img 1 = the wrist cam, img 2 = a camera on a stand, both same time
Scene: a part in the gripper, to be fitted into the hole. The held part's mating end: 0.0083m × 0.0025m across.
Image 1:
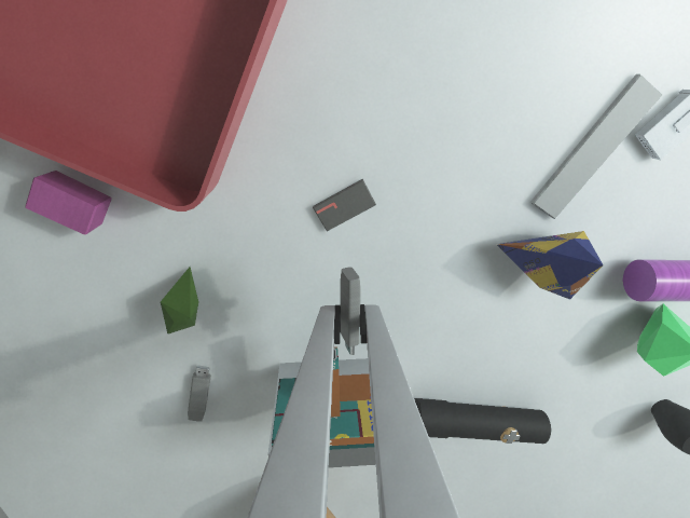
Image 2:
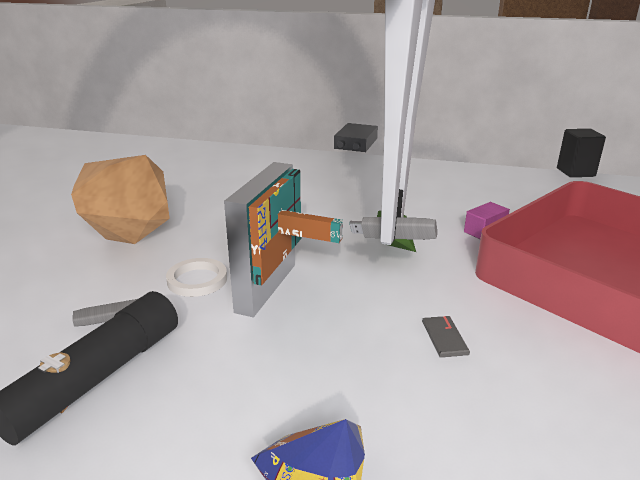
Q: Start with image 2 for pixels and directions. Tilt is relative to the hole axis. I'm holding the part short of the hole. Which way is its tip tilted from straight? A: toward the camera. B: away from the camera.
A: B
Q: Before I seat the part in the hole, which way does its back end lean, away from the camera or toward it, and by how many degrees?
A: Toward the camera, by 4 degrees.
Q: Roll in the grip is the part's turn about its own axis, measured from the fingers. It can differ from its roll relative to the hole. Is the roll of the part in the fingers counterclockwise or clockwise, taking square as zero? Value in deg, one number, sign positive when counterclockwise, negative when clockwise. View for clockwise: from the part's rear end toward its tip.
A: 22
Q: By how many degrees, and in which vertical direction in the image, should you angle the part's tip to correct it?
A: 7° up
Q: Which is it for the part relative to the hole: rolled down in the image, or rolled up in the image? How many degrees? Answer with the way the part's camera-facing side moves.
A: Down, 18 degrees
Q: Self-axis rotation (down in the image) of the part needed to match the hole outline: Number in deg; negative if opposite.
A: -18
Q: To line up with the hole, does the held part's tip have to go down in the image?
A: Yes
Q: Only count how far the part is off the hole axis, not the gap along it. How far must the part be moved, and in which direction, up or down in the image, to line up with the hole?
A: 3.2 mm down
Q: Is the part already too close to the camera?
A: Yes
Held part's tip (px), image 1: (349, 349)
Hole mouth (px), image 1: (332, 354)
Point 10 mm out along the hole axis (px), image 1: (331, 337)
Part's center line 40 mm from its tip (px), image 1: (350, 282)
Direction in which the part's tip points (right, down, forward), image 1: [0.01, 0.83, 0.55]
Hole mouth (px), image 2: (341, 231)
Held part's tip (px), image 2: (351, 227)
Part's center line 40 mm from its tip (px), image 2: (427, 228)
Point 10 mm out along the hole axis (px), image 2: (358, 234)
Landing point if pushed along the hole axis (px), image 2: (336, 224)
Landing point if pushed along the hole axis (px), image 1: (350, 363)
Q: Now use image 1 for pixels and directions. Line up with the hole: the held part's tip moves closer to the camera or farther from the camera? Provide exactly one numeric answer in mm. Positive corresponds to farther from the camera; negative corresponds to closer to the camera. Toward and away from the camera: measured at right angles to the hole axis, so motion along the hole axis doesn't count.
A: 7.8
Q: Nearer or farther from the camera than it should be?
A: nearer
